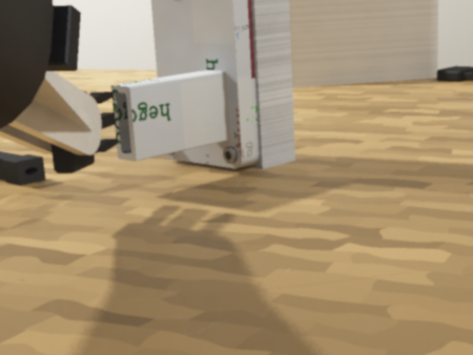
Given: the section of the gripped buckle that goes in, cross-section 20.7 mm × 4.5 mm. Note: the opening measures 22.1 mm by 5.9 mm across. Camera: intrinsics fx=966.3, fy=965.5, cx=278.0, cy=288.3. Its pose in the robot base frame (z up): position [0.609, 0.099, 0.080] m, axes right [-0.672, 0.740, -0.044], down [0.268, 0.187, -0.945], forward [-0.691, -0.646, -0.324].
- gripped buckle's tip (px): [109, 118]
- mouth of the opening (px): [123, 123]
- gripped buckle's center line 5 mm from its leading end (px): [104, 120]
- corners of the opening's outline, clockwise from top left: [115, 92], [125, 93], [131, 154], [121, 153]
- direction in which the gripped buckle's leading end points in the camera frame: [0.23, -0.30, 0.92]
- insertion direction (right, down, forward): [0.67, -0.27, 0.69]
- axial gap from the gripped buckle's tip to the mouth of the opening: 5.8 mm
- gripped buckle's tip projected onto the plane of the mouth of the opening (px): [122, 115]
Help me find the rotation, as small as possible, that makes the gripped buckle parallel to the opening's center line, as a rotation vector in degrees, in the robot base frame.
[0, 1, -29]
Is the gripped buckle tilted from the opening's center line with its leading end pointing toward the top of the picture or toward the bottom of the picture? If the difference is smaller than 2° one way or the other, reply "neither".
up
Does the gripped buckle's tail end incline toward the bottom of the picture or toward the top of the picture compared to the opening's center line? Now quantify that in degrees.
down, 4°
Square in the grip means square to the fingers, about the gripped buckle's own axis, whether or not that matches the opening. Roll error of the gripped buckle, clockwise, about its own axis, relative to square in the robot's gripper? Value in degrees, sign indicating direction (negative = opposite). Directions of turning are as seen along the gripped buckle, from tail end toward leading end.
0
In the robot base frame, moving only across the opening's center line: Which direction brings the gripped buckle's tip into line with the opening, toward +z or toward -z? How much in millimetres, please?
-z, 2.8 mm
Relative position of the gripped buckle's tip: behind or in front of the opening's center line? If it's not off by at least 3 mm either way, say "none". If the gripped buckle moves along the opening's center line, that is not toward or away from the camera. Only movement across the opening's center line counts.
none
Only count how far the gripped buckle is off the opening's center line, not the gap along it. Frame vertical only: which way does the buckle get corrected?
Toward the bottom
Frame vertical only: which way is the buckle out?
Toward the top
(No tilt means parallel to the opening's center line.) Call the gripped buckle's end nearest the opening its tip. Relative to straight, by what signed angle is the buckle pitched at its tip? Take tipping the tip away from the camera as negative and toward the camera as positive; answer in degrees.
-29°
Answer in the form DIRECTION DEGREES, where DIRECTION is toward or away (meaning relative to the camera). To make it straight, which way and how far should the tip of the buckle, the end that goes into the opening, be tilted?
toward 29
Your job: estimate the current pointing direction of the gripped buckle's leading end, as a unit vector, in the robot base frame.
[-0.87, -0.48, -0.02]
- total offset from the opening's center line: 2.8 mm
